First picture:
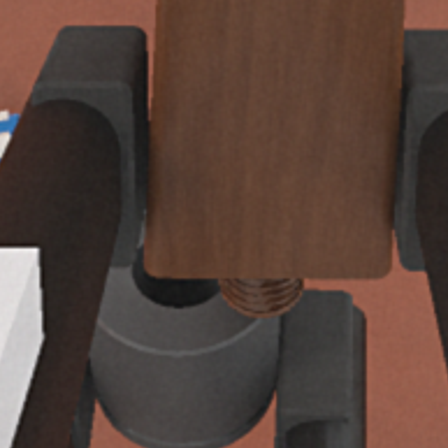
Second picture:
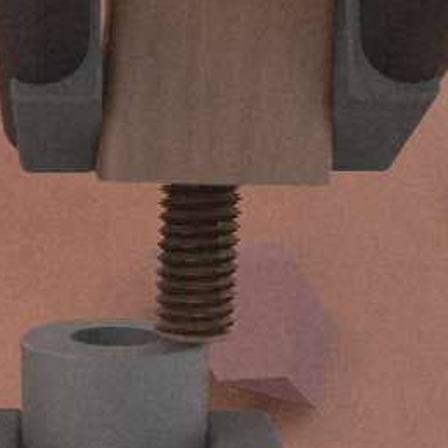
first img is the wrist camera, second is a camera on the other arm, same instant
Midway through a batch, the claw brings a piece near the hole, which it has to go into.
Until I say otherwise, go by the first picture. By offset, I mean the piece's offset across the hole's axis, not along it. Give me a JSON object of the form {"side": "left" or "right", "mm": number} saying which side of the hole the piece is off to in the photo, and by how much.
{"side": "right", "mm": 9.3}
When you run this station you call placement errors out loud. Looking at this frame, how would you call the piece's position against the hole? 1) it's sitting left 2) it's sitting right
2
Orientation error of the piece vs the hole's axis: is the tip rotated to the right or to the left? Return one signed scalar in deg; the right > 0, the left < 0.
-1
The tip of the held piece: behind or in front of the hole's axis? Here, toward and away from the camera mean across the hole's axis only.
in front
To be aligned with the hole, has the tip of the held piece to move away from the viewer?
yes
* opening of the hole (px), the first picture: [180, 267]
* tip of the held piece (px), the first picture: [261, 284]
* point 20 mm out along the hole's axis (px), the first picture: [174, 156]
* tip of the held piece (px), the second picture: [193, 335]
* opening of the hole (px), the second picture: [115, 336]
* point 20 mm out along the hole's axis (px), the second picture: [116, 168]
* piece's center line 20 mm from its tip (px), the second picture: [202, 164]
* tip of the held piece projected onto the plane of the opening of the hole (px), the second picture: [192, 340]
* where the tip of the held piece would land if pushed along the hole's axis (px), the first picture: [261, 287]
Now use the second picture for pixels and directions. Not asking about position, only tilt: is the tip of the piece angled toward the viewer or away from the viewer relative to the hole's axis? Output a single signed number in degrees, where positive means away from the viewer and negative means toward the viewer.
0
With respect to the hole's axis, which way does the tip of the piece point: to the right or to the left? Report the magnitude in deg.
1° left
